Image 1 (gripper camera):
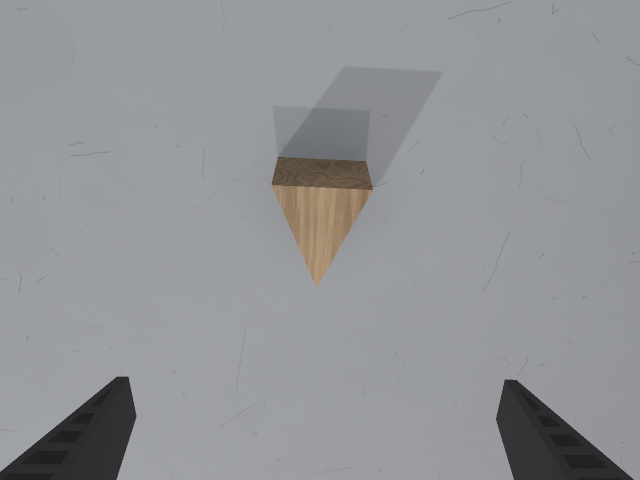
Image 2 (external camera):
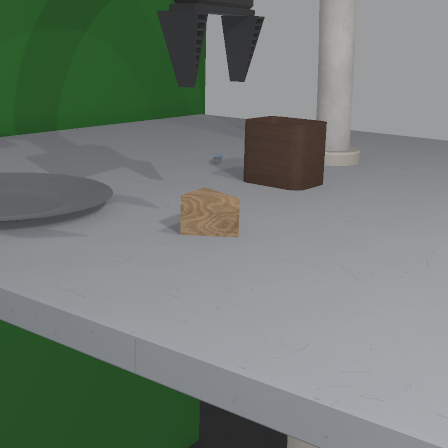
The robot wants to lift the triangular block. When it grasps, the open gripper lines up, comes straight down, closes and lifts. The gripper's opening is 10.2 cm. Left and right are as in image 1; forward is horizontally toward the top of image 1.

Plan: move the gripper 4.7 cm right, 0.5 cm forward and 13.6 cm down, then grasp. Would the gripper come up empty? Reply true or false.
true

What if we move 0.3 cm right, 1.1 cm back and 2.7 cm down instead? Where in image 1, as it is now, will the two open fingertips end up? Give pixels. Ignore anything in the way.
(171, 362) and (477, 364)

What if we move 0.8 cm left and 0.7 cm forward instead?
(99, 376) and (475, 379)

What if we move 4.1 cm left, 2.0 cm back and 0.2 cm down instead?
(7, 444) and (349, 446)

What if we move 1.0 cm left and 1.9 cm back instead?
(109, 444) and (456, 447)
